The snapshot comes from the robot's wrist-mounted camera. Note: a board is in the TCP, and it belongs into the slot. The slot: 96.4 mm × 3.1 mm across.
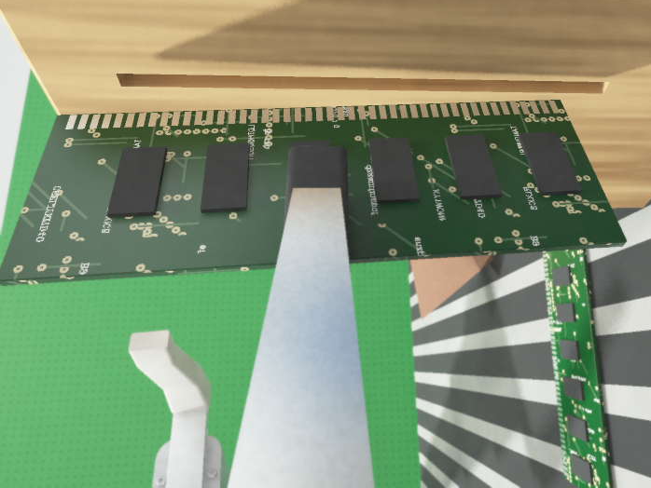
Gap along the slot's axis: 0.0055 m
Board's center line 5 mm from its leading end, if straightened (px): [322, 128]
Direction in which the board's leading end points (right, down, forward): [-0.11, -0.80, 0.59]
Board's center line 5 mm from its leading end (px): [323, 127]
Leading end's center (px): [321, 109]

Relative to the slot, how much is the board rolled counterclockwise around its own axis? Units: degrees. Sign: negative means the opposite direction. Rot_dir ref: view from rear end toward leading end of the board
1

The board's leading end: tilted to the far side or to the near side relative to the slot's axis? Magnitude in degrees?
Far side, 1°
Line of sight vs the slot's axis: 41°
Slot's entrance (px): [374, 84]
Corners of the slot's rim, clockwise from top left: [121, 73], [604, 82], [598, 93], [126, 86]

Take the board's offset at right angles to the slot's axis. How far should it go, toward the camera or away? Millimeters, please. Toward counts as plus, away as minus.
+0.8 mm

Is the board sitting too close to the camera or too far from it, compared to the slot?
Too far
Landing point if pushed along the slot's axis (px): [321, 89]

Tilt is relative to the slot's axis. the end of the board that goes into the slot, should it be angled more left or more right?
right
